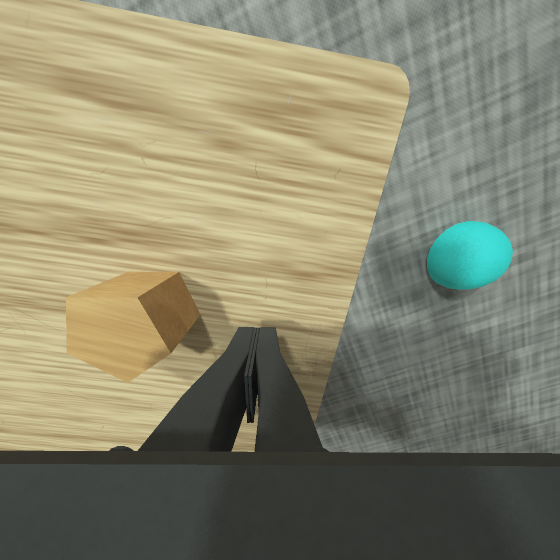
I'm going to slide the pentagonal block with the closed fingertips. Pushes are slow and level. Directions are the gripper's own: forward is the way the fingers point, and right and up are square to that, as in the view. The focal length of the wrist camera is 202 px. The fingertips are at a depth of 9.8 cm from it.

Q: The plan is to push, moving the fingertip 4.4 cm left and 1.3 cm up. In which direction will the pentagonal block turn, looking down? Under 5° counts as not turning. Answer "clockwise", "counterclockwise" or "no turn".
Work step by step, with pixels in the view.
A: The push goes from (257, 347) to (161, 323).
In the view, it goes mostly left.
The center of mass is at (141, 318).
The push's line passes through the center of mass.
Pushing left, through the center of mass, slides it with almost no turn.
Answer: no turn

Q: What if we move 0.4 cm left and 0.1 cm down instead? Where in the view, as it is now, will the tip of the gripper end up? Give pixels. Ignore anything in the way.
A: (248, 348)
